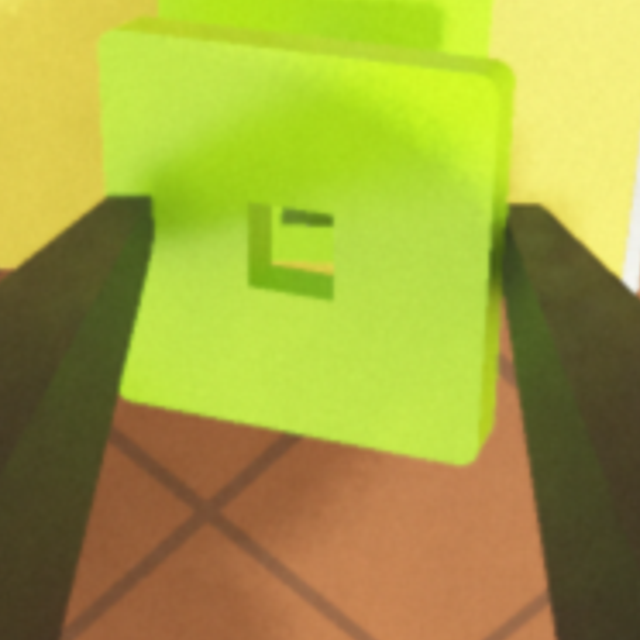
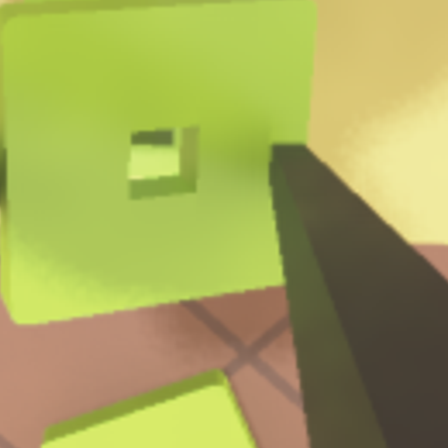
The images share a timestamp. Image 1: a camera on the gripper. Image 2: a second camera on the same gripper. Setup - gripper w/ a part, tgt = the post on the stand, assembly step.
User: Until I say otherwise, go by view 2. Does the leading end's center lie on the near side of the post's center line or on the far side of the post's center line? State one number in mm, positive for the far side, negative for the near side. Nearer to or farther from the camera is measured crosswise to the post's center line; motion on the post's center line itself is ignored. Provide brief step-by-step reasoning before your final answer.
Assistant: View 2: leading end at [147, 145], post at [148, 120]
View 1: leading end at [314, 229], post at [316, 194]
Let g be the gap along the axis, d the offset away from view 2's camera, and s the offset to the right in view 2
s ≈ 0.0 mm
In view 2 it looks 3.4 mm out along the axis: 0.33 g + 0.94 d = 3.4
In view 1 it looks 3.7 mm out along the axis: 0.36 g - 0.93 d + 0.04 s = 3.7
Solving: g = 10.3 mm, d = 0.0 mm
Final answer: 0.0

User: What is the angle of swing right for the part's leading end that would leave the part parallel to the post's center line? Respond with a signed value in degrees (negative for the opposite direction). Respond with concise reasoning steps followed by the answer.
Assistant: Leading end at [147, 145]
10 mm back along its center line: [173, 172]
If it were straight, that would be at [146, 173]
The difference has a component of 26.6 px right
At about 7.78 px/mm, that's 26.6 / 7.78 = 3.4 mm
Its tail end leans asin(3.4 / 10) = 20° that way, so its leading end points left
Final answer: 20

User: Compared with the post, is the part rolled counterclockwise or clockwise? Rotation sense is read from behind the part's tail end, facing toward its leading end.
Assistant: counterclockwise
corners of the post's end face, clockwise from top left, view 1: [282, 160], [352, 163], [349, 228], [280, 225]
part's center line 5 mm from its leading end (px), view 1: [296, 246]
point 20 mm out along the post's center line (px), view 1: [311, 265]
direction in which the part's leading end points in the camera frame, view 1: [0.31, -0.37, 0.87]
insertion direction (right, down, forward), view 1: [-0.03, -0.41, 0.91]
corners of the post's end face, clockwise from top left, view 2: [122, 93], [176, 95], [173, 146], [120, 144]
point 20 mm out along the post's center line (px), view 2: [146, 171]
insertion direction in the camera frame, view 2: [-0.03, -0.40, 0.92]
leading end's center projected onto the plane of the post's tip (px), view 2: [148, 120]
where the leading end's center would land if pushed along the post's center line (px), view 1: [316, 194]
